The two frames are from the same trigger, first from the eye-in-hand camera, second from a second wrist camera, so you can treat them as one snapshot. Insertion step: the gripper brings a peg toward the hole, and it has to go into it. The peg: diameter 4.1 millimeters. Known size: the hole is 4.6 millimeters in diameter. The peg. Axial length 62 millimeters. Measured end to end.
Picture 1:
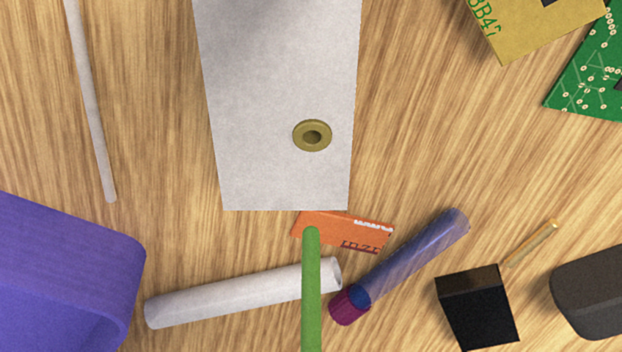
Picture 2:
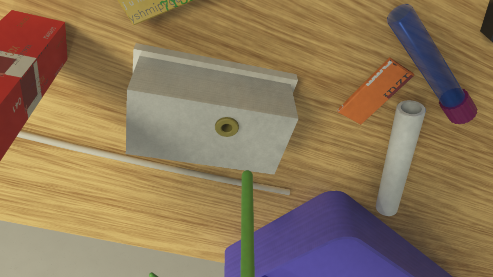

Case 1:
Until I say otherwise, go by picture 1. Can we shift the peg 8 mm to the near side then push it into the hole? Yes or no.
Yes. It's already straight, so go ahead.

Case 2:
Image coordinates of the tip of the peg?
(311, 227)

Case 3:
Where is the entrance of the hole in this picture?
(312, 138)

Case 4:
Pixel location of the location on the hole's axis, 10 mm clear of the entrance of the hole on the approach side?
(312, 166)

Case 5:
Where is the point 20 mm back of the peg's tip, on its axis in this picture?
(311, 300)

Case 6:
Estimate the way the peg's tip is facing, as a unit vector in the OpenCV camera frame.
[0.00, -0.68, 0.74]

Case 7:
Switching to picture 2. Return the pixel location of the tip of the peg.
(247, 171)

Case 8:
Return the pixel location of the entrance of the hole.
(226, 128)

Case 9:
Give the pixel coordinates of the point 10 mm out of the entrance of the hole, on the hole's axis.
(226, 145)

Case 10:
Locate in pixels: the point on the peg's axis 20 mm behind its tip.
(247, 216)

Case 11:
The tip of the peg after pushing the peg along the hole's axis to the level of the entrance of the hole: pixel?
(245, 132)

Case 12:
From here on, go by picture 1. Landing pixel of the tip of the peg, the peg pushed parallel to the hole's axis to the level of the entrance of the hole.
(310, 161)

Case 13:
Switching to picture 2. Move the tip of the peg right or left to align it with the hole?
left

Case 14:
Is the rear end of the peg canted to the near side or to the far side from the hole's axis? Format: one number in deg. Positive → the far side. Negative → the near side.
0
